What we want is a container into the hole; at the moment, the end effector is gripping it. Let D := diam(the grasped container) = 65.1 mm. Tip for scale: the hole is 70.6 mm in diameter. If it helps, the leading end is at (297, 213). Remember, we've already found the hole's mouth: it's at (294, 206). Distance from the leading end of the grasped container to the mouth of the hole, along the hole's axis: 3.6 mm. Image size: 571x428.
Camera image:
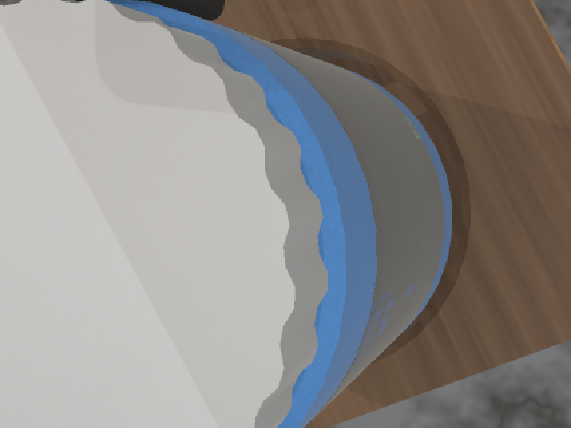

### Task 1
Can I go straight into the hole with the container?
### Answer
Yes. It's lined up and straight, so slide it straight in.
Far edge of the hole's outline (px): (155, 233)
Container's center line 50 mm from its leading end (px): (207, 231)
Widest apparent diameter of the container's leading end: 283 px
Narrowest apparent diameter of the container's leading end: 269 px
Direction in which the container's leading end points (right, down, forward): [0.42, 0.01, 0.91]
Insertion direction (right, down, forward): [0.42, 0.01, 0.91]
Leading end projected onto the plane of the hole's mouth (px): (302, 212)
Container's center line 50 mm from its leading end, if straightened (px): (207, 231)
